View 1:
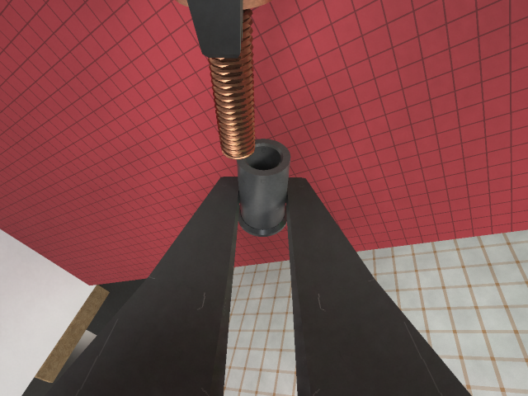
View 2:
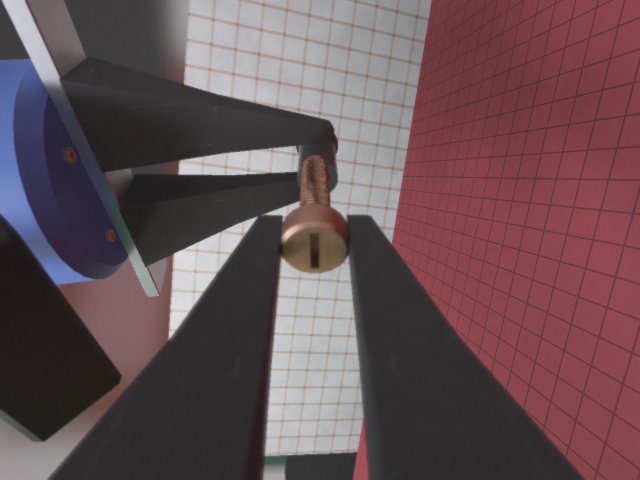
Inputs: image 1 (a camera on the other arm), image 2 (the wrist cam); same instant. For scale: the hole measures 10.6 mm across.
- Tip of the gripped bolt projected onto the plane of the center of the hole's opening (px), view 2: (315, 162)
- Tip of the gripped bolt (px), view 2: (315, 166)

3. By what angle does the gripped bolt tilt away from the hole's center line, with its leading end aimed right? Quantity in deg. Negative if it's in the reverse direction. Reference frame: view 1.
0
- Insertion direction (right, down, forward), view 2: [-0.01, -0.65, 0.76]
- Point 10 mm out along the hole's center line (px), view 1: (263, 128)
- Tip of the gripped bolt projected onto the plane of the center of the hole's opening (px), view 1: (238, 157)
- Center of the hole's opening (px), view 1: (263, 156)
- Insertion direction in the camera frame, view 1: [-0.01, 0.63, 0.77]
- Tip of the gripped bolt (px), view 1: (238, 148)
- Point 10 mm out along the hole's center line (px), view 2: (317, 193)
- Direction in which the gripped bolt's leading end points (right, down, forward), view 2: [-0.01, -0.65, 0.76]
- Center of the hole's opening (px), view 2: (317, 179)
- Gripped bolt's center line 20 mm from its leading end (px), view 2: (315, 196)
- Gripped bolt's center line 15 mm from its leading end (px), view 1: (234, 102)
